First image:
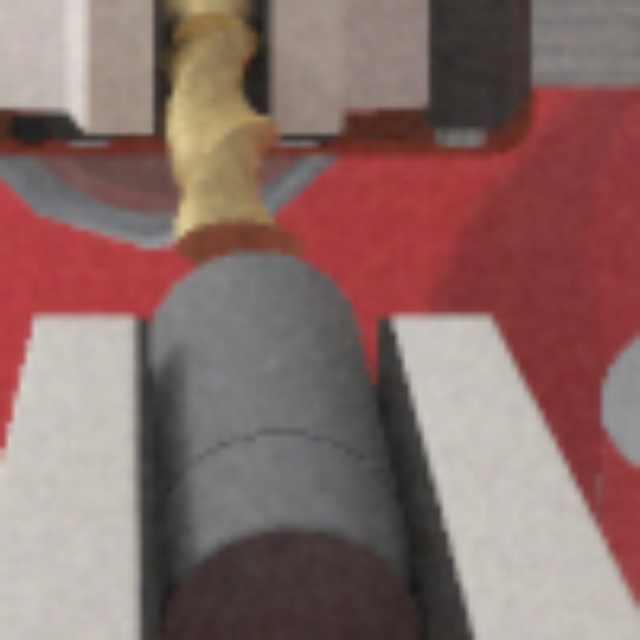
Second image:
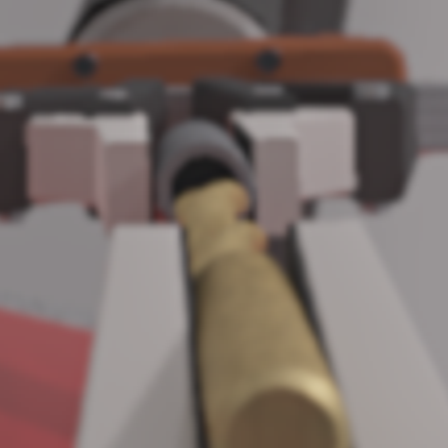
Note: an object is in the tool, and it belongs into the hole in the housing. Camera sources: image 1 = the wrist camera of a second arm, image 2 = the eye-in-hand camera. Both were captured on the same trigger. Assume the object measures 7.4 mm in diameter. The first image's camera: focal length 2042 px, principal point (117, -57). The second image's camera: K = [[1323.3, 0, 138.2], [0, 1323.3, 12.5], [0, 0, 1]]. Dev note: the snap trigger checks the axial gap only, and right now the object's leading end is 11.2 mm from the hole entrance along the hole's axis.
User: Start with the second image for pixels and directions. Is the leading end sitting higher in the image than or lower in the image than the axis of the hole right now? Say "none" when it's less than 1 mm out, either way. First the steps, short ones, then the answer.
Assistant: Leading end at (211, 205), hole at (204, 189)
Gap along the axis ≈ 11.2 mm
Pushed straight in, it lands at (206, 190)
Its miss has a component of 0.9 px toward the bottom of the picture
Scale that way ≈ 9.11 px/mm
Offset = 0.9 / 9.11 = 0.1 mm
=> none
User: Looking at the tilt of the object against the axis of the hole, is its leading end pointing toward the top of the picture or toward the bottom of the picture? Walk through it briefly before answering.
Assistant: Leading end at (211, 205)
50 mm back along its center line: (256, 355)
If it were straight, that would be at (253, 317)
The difference has a component of 38.8 px toward the bottom of the picture
At about 15.72 px/mm, that's 38.8 / 15.72 = 2.5 mm
Its tail end leans asin(2.5 / 50) = 3° that way, so its leading end points toward the top of the picture
=> up
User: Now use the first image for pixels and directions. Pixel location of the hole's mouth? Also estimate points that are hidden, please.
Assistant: (254, 344)
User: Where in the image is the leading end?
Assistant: (240, 248)
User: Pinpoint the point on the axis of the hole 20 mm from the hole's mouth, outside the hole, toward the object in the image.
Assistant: (234, 180)
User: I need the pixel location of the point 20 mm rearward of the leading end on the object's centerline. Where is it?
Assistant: (222, 124)
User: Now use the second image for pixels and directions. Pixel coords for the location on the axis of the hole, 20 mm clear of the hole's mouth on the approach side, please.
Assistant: (215, 217)
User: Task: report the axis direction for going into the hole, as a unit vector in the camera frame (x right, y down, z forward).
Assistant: [0.00, 0.00, 1.00]
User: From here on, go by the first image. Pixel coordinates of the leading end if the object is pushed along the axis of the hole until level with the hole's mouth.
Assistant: (251, 346)
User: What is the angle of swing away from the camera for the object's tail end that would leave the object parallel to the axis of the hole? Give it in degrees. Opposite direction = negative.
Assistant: -3
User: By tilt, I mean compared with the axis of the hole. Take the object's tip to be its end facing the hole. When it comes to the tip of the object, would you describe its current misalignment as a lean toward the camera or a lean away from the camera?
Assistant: Toward
